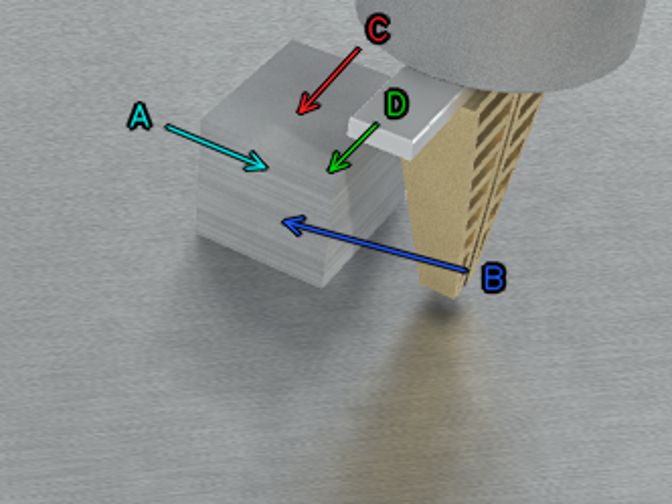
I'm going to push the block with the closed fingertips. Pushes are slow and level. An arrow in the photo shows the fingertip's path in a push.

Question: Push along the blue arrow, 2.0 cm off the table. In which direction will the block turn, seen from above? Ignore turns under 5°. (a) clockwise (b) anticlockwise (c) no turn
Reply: a
